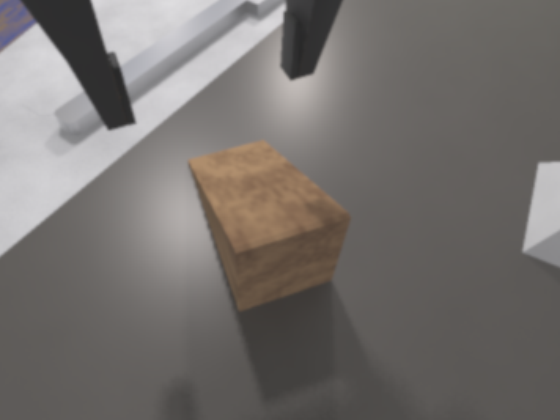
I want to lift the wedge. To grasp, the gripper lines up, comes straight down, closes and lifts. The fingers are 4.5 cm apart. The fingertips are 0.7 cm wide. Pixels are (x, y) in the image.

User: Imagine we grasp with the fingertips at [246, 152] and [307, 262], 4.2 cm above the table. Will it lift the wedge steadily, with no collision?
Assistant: No.
